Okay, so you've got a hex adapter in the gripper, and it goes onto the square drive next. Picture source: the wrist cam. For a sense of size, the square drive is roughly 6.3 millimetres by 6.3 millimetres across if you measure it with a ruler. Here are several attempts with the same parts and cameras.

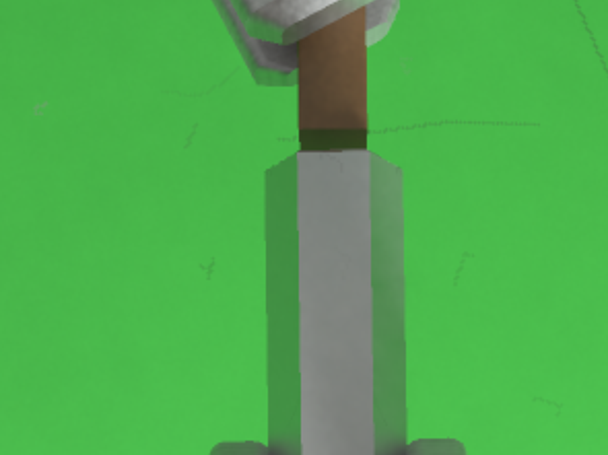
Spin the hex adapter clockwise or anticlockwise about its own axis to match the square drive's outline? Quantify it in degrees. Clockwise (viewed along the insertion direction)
0°
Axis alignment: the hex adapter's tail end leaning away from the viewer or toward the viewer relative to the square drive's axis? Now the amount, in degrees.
0°
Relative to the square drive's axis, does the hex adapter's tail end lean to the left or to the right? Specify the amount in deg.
0°
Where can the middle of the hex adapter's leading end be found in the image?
[333, 167]
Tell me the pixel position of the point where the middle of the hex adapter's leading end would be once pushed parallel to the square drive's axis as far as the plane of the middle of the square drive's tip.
[333, 139]
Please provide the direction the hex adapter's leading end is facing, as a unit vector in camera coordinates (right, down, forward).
[-0.01, -1.00, 0.01]

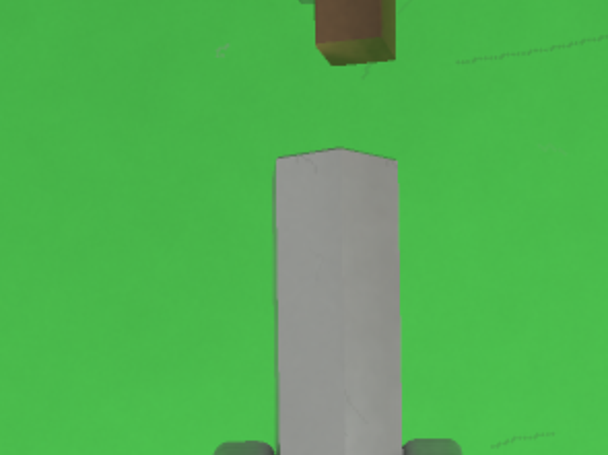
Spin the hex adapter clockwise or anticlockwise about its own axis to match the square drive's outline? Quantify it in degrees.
Clockwise, 9°
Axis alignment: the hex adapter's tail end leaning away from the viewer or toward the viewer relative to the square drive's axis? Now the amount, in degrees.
Toward, 2°
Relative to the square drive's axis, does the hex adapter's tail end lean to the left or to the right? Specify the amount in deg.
0°
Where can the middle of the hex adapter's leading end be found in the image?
[333, 167]
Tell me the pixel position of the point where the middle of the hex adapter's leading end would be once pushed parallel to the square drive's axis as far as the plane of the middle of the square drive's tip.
[332, 54]
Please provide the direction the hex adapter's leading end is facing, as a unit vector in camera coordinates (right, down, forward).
[-0.01, -1.00, 0.01]

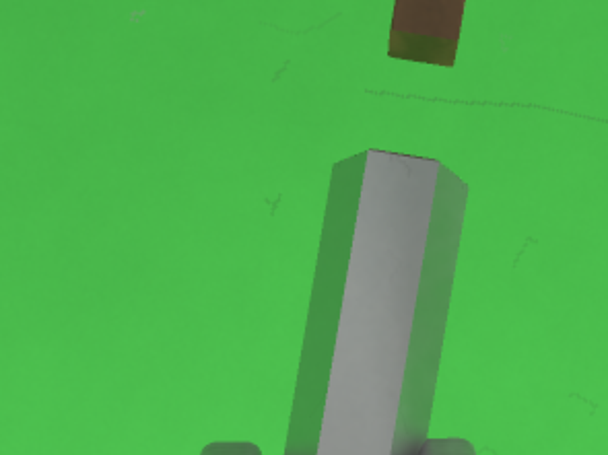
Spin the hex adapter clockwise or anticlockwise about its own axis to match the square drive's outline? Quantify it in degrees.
0°
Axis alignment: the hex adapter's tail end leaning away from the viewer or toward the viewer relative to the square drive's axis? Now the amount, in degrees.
0°
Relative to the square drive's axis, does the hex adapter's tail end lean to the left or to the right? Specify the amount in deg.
0°
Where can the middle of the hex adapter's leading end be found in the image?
[401, 172]
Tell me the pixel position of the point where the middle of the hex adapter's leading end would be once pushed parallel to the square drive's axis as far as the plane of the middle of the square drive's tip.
[421, 54]
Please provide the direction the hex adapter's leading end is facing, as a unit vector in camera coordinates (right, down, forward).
[0.17, -0.99, 0.03]

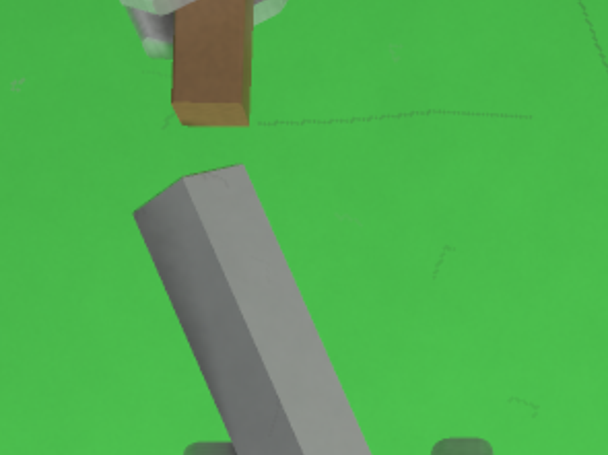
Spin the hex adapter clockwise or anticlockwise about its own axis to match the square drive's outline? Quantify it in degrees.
Anticlockwise, 31°
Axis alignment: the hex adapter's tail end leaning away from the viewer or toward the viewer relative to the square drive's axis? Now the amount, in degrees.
Toward, 5°
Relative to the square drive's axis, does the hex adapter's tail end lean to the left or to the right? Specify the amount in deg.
Right, 25°
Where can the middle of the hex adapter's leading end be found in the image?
[191, 196]
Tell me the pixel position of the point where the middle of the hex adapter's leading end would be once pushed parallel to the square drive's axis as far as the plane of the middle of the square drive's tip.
[194, 133]
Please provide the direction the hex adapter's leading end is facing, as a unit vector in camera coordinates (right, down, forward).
[-0.40, -0.92, 0.05]

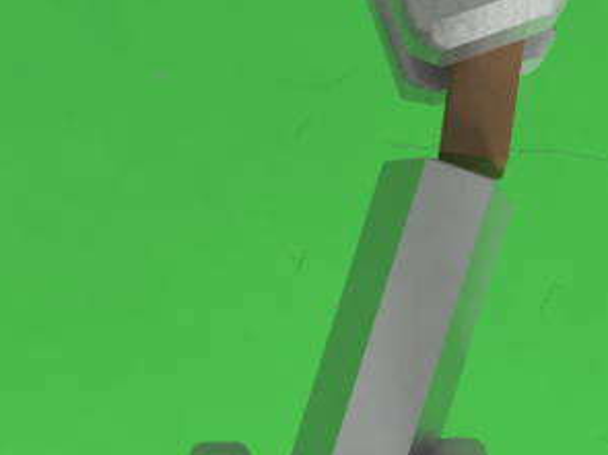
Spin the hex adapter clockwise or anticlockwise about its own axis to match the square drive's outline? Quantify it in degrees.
Anticlockwise, 7°
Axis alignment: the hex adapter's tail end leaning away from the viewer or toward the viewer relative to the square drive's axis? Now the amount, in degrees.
0°
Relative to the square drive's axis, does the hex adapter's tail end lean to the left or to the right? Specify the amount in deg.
Left, 10°
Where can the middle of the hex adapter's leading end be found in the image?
[449, 182]
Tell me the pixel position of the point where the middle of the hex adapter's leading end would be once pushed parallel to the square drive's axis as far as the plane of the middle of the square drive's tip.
[452, 161]
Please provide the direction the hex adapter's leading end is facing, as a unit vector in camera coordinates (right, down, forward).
[0.30, -0.95, 0.00]

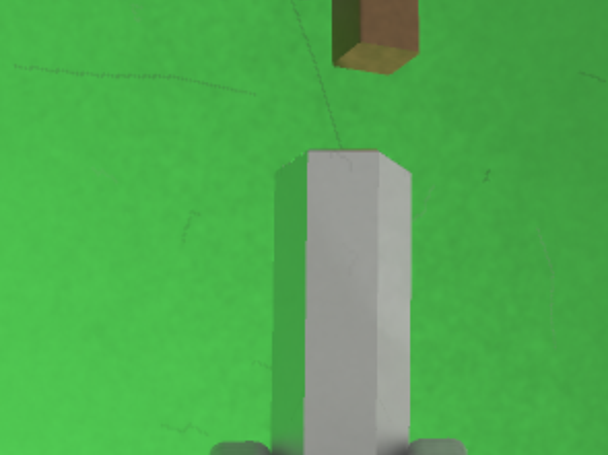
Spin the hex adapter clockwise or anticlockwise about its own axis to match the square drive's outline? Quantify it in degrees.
Clockwise, 26°
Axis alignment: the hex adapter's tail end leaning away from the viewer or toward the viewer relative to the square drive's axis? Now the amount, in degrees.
Toward, 3°
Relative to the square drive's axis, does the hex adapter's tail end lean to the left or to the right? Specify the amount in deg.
Left, 1°
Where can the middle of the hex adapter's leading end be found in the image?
[343, 170]
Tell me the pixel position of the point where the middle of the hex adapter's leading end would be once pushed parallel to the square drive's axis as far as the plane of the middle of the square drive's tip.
[341, 62]
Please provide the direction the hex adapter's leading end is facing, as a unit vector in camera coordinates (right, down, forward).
[0.01, -1.00, 0.07]

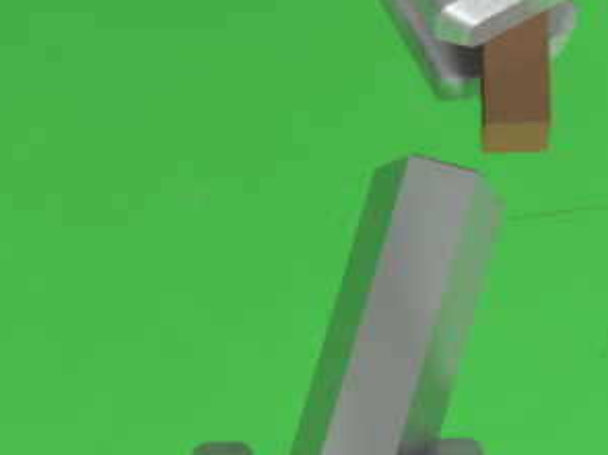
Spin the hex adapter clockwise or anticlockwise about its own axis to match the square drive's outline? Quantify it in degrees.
Anticlockwise, 4°
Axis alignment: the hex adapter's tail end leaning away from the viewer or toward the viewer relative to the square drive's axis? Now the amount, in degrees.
0°
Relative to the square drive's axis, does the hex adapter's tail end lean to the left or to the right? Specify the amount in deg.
Left, 17°
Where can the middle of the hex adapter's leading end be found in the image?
[441, 184]
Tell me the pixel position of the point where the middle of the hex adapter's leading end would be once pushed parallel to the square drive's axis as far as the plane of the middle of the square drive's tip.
[440, 138]
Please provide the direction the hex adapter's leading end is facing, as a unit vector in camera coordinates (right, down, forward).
[0.28, -0.96, 0.10]

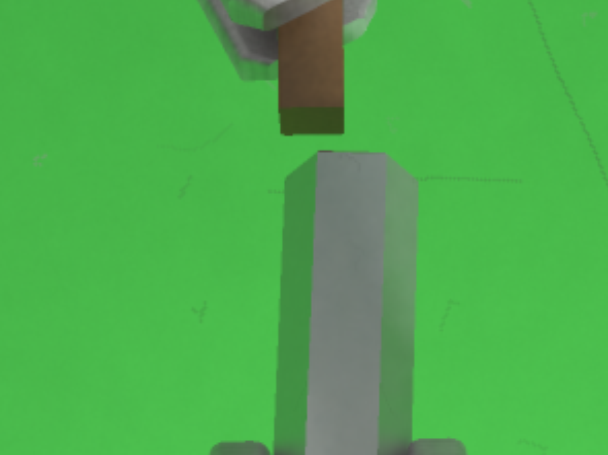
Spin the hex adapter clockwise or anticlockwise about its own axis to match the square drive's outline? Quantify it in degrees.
0°
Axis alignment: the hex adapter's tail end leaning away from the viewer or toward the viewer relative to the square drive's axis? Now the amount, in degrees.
Toward, 3°
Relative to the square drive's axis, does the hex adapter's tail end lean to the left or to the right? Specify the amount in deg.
Left, 3°
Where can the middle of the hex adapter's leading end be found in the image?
[351, 176]
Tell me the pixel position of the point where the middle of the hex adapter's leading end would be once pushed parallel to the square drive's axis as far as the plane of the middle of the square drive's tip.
[351, 117]
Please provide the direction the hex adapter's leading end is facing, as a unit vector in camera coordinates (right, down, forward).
[0.04, -0.99, 0.16]
